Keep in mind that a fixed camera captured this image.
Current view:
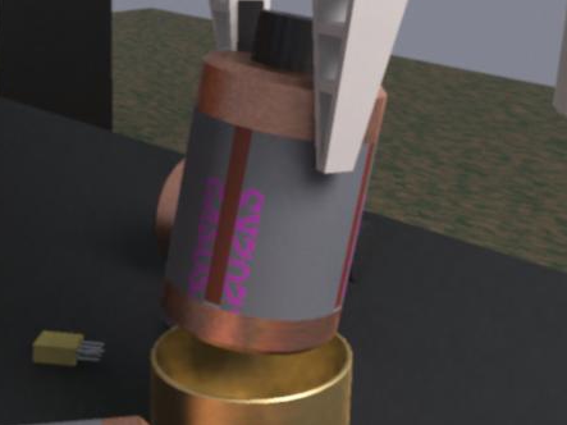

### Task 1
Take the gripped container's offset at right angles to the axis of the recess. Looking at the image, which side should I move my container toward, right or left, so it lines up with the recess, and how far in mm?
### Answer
Right, 1.2 mm
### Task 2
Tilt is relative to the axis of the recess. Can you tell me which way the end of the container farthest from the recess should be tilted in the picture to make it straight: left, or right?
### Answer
Left
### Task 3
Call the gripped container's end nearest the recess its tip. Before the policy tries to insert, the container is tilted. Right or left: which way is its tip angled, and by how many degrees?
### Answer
Left, 9 degrees
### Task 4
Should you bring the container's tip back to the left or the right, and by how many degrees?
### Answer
The right, 9°
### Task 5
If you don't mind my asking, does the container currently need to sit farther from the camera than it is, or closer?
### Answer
closer
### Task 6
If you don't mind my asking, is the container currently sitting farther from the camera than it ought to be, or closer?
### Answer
farther
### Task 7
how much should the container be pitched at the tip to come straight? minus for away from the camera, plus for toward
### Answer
-2°
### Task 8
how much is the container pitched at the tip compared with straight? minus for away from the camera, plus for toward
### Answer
+2°
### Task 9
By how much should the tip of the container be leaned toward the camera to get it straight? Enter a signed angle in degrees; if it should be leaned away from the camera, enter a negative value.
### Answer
-2°
